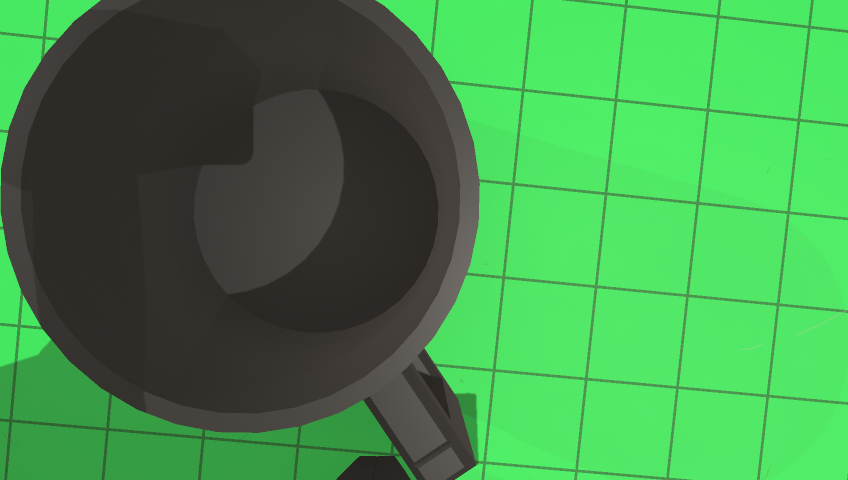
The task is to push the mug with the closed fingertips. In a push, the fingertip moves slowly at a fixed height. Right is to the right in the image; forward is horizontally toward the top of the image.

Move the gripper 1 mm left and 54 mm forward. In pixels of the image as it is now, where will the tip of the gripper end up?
(375, 287)

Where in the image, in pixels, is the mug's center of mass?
(310, 226)

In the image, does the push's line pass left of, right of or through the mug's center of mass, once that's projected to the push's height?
Right of it

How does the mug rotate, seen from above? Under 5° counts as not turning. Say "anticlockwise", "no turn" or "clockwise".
anticlockwise
